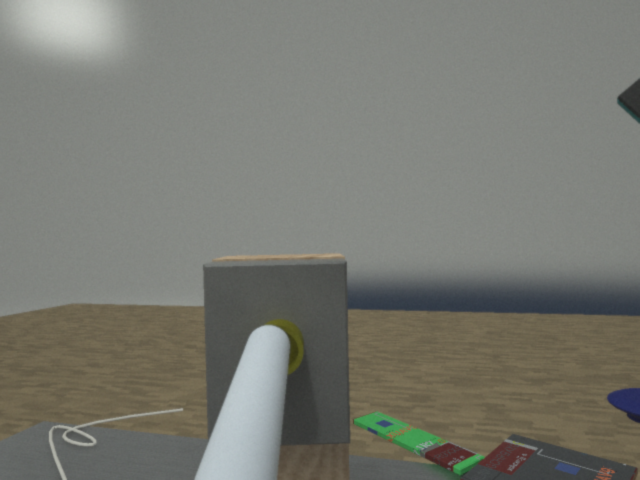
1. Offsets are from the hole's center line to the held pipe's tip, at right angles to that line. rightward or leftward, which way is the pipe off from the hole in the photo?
leftward

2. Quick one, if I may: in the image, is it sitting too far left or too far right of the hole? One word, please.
left

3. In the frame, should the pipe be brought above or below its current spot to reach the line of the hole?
Below

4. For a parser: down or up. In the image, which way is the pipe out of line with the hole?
up

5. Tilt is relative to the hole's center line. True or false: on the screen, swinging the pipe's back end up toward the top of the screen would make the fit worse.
False

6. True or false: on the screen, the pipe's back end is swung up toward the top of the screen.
False
